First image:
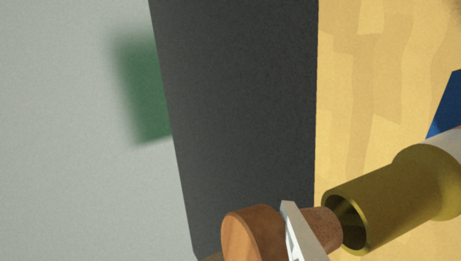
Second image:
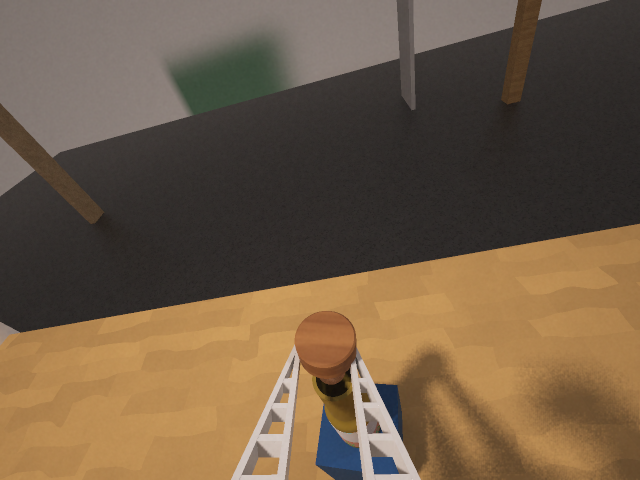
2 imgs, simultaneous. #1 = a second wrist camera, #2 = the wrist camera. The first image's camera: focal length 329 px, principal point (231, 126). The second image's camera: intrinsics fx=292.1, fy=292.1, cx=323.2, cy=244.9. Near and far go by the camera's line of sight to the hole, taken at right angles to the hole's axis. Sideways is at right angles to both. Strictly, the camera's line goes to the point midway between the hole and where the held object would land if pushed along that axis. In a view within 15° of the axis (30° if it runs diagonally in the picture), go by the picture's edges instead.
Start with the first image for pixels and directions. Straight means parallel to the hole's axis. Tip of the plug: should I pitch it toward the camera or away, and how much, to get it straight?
Toward, 6°
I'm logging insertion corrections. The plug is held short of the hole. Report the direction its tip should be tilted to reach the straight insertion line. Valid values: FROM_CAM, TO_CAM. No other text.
TO_CAM
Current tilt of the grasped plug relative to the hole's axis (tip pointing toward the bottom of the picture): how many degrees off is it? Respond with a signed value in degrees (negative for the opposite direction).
5
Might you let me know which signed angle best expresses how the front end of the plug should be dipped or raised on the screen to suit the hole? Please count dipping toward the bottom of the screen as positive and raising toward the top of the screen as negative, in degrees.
-5°
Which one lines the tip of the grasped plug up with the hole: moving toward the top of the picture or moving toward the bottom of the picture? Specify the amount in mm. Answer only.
down, 1 mm
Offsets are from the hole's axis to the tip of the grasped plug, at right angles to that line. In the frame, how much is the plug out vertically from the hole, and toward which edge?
1 mm, toward the top edge
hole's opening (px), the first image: (343, 222)
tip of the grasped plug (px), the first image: (327, 227)
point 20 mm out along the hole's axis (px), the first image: (303, 241)
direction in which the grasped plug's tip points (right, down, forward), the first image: [0.89, -0.13, 0.43]
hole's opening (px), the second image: (334, 376)
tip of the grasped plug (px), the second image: (331, 369)
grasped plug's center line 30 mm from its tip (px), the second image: (326, 345)
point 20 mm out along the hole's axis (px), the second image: (326, 362)
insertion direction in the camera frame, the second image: [0.23, 0.70, 0.68]
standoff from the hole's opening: 8 mm
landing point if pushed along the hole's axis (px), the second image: (334, 374)
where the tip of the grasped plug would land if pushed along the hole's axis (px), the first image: (341, 220)
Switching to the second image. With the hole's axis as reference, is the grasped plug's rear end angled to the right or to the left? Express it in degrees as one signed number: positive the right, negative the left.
7
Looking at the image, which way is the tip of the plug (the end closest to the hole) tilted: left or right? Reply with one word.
left
